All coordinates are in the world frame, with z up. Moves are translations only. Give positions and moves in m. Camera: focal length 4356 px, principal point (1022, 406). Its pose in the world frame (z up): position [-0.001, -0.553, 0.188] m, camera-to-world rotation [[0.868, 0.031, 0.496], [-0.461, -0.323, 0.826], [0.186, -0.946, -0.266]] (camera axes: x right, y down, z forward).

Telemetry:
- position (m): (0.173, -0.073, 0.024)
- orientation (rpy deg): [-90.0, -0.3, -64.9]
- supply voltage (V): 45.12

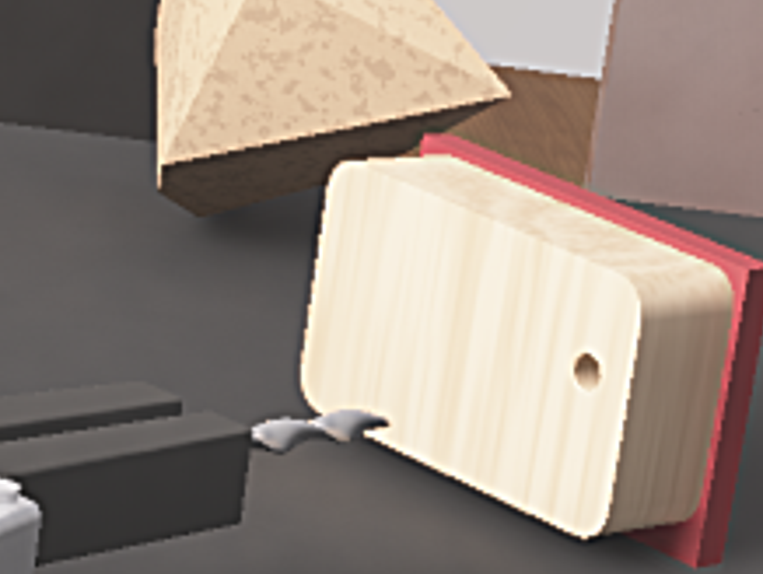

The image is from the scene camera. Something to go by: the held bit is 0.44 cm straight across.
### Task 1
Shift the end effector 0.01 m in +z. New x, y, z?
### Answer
(0.173, -0.073, 0.034)
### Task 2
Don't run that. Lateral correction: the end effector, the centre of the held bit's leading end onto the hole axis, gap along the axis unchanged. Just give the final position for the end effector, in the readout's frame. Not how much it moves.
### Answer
(0.173, -0.072, 0.027)
